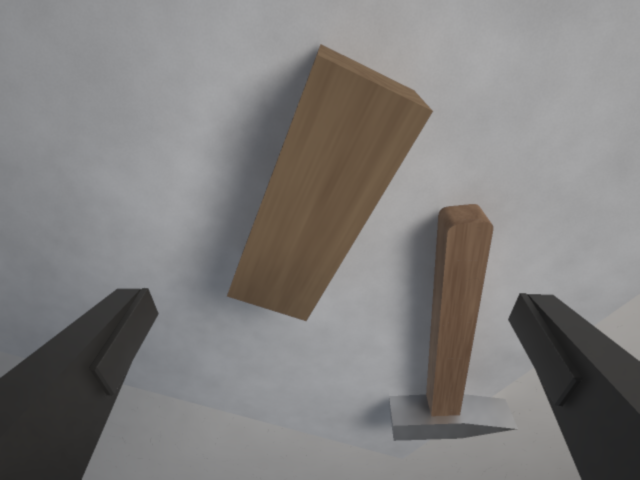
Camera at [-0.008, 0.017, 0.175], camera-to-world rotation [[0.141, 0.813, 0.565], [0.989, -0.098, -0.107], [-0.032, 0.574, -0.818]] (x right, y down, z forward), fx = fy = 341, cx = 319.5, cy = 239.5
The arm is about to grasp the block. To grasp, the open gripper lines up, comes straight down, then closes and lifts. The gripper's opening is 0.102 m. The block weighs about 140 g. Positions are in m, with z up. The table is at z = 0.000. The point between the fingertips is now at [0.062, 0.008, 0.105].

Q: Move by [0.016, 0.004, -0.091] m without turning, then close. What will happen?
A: It's held firmly, and lifts cleanly.

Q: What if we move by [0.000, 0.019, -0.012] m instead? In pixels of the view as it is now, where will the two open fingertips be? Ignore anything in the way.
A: [226, 268] and [560, 272]
